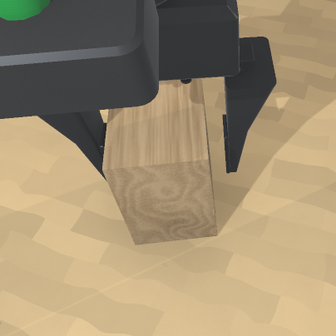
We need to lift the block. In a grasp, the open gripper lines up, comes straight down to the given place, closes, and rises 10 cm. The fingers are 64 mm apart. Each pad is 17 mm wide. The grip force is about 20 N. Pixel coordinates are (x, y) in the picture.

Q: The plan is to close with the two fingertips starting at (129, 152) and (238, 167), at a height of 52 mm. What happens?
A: A finger hits the block on the way in.
